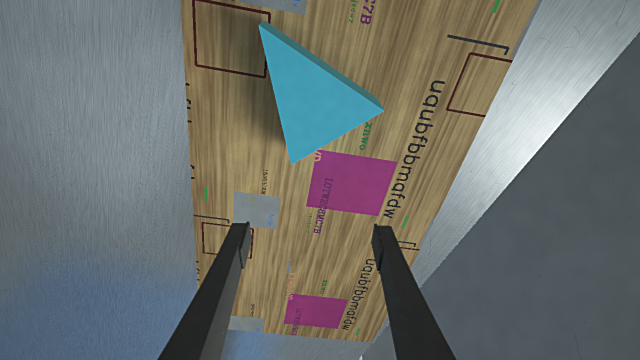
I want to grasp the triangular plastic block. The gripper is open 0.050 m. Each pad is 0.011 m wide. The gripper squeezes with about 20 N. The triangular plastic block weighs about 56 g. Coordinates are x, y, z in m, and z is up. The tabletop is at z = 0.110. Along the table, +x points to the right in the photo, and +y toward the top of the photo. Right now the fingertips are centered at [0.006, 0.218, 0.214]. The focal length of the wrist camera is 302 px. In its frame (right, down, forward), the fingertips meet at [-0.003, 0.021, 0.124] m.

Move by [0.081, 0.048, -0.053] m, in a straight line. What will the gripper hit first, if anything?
Nothing
